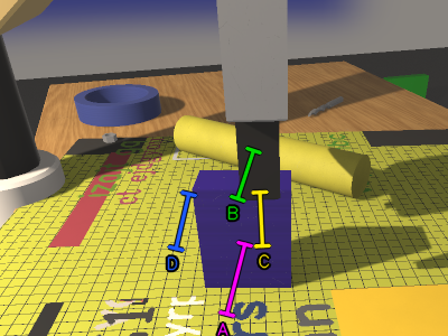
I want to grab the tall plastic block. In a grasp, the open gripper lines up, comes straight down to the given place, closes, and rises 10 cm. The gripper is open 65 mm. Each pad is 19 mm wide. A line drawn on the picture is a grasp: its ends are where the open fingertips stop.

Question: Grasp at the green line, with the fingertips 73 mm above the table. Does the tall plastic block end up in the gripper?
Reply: No.
